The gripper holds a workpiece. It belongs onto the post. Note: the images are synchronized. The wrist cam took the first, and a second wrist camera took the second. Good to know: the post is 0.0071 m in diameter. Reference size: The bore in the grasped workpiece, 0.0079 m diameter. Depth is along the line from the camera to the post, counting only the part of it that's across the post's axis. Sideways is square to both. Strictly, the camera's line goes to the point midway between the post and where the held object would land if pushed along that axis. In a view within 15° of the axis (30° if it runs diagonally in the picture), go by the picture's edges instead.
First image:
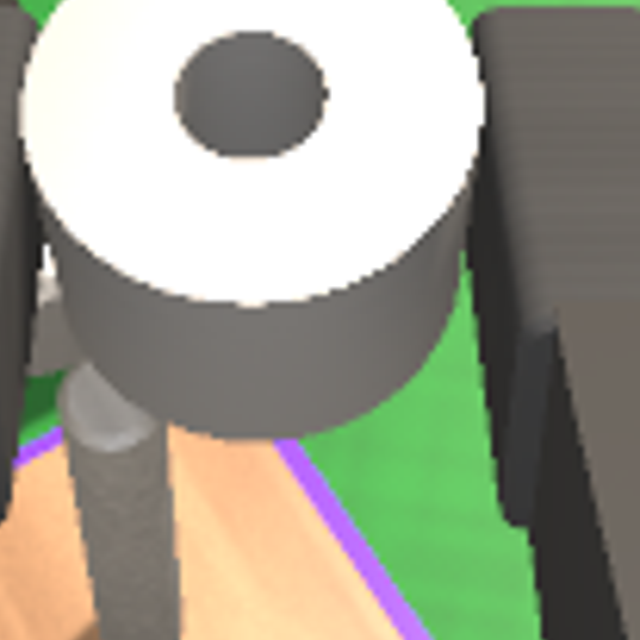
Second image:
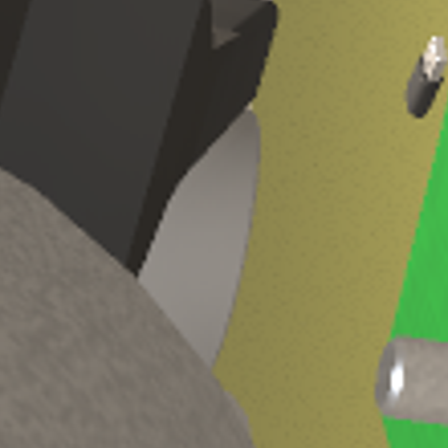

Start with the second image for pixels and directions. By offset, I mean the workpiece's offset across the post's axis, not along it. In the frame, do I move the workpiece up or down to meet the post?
down
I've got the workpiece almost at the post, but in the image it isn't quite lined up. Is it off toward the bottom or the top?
top
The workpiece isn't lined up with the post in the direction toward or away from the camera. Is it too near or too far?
Too near
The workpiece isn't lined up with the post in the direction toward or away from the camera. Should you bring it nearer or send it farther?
Farther
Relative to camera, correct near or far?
Far
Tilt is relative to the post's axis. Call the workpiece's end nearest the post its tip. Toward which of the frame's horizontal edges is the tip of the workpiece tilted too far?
Toward the top edge
